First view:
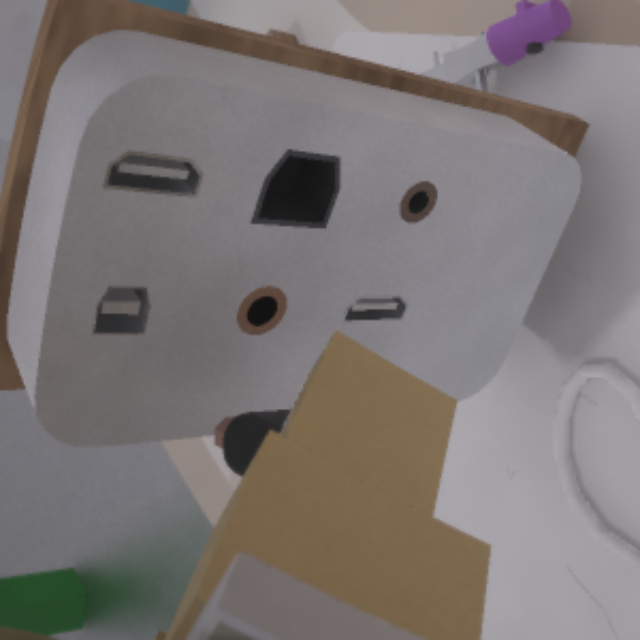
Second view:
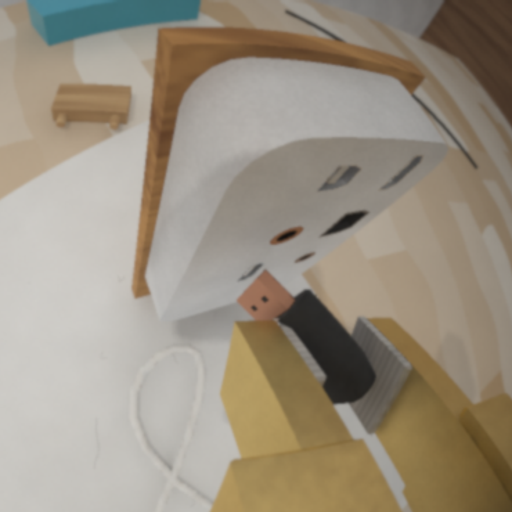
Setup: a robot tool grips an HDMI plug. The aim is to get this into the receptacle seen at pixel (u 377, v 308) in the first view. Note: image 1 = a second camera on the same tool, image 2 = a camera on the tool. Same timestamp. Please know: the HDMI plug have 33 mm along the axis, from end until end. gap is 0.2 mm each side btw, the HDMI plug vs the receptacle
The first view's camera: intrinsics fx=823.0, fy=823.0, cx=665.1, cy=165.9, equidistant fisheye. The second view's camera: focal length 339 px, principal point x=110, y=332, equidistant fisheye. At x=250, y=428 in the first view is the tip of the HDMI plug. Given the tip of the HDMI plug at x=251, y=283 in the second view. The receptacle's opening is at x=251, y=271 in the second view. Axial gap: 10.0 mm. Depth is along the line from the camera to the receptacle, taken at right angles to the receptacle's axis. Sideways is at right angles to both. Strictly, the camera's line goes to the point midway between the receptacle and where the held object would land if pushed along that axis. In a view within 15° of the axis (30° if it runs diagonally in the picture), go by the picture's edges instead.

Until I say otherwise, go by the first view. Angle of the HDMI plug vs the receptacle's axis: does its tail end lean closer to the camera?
Yes

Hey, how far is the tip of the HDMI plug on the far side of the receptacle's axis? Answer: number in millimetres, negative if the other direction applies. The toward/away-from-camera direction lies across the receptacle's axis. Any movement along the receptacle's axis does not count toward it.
-11.1

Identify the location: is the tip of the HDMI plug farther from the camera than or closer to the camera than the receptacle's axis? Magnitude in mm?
11.1 mm closer

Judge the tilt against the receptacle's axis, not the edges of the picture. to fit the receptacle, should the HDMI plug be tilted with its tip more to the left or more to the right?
right

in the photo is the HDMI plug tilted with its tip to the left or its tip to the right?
left

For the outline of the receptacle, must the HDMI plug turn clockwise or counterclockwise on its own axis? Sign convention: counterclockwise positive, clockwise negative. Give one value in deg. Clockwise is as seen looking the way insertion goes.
0
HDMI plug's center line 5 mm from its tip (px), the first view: x=264, y=434
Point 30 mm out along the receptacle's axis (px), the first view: x=477, y=403
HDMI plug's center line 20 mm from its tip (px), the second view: x=312, y=348
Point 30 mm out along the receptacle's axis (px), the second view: x=283, y=361
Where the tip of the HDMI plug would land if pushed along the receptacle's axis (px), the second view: x=234, y=243
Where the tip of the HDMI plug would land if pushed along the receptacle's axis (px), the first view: x=223, y=391
